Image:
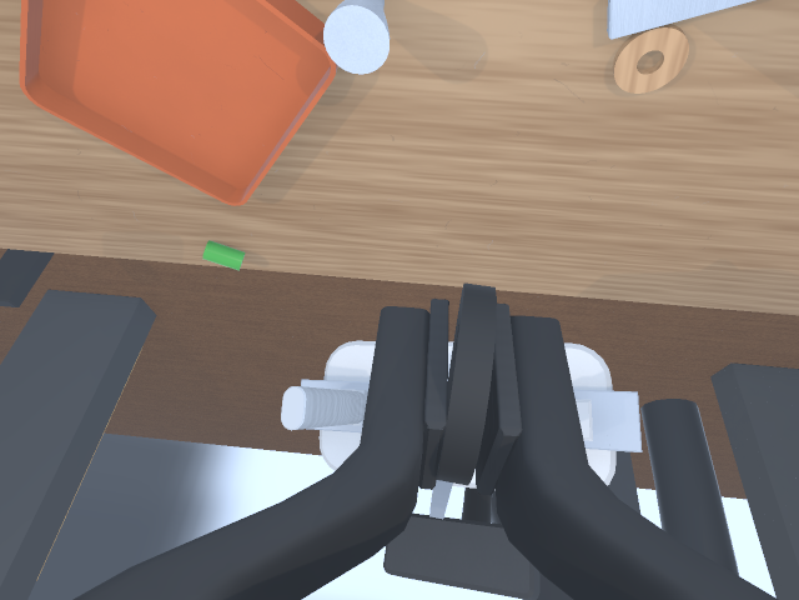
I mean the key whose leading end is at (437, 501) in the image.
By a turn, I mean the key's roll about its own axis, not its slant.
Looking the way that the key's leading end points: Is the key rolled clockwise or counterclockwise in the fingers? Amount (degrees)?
5° clockwise
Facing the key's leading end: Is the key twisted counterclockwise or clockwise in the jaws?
Counterclockwise
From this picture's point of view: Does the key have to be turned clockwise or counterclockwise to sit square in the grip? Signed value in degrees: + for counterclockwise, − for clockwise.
+5
